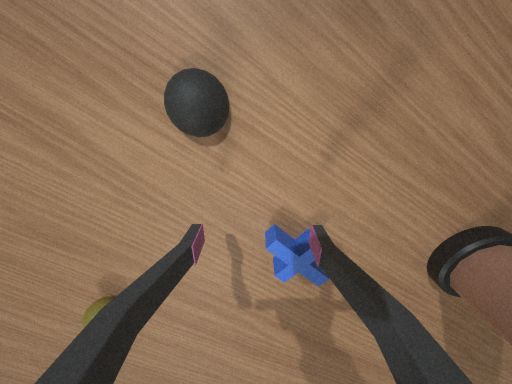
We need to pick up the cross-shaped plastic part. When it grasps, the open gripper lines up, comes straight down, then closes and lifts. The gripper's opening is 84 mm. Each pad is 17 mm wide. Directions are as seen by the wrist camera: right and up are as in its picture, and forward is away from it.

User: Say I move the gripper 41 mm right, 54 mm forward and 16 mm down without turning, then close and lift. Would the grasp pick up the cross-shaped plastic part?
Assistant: Yes.
